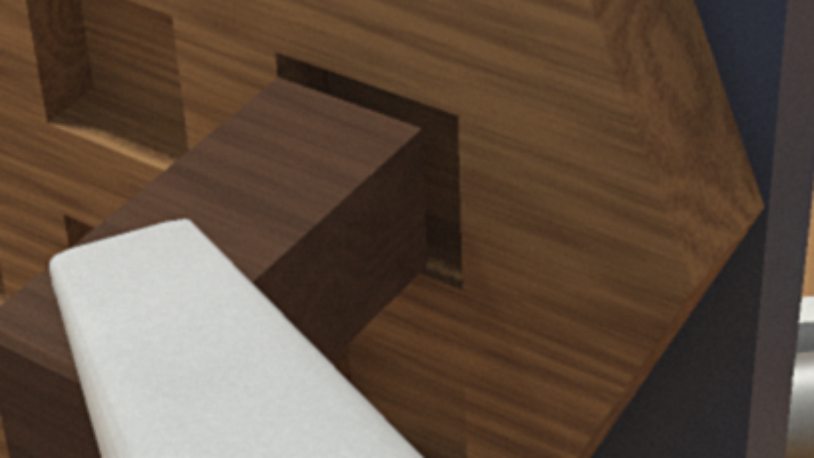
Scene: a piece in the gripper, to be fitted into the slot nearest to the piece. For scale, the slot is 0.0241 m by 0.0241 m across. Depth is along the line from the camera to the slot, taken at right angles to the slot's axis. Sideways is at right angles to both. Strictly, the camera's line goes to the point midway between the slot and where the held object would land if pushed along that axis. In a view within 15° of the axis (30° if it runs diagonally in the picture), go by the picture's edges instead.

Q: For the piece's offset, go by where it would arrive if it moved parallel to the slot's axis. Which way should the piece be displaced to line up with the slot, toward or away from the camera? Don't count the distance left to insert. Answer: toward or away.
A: toward

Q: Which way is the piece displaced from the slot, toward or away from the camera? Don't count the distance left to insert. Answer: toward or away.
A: away

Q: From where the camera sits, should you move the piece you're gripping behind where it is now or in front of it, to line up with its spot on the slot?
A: In front

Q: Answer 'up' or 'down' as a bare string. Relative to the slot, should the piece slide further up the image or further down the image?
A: down

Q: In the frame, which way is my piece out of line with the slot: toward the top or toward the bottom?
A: top
